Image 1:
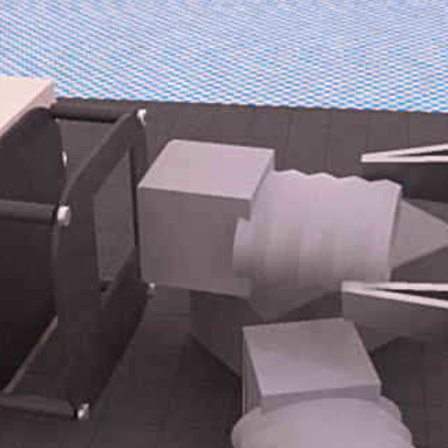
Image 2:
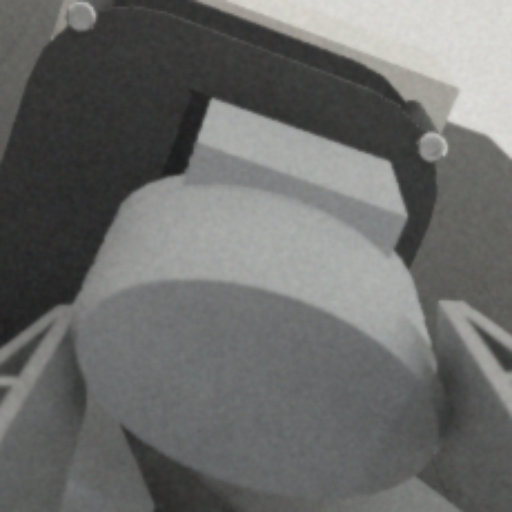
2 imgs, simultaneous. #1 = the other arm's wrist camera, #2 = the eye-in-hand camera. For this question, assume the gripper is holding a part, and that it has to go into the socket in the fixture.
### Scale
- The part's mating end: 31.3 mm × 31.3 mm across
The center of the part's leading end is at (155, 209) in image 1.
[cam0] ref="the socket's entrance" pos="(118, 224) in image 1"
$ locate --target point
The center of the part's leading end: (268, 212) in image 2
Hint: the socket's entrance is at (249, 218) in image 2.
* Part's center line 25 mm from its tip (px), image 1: (238, 219)
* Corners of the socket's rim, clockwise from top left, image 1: (133, 146), (139, 246), (103, 305), (94, 198)
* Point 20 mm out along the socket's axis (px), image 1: (183, 231)
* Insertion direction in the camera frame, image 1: [-0.97, -0.10, 0.23]
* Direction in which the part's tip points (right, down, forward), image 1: [-0.96, -0.12, 0.24]
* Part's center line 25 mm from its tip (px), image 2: (265, 261)
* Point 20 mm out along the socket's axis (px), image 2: (247, 254)
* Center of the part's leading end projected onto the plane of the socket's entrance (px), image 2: (268, 194)
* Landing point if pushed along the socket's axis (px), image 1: (119, 205)
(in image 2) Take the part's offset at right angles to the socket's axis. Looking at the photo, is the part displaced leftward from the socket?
No
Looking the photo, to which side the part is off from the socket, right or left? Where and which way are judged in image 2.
Right
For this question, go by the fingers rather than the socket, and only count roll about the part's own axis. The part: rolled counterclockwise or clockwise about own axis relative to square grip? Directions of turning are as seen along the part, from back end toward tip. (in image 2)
Clockwise
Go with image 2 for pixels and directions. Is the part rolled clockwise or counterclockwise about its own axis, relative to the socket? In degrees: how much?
1° counterclockwise
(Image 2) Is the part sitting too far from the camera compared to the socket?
No
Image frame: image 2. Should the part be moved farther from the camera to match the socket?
Yes
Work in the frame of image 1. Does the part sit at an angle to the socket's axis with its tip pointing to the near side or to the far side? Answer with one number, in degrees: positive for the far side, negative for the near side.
0
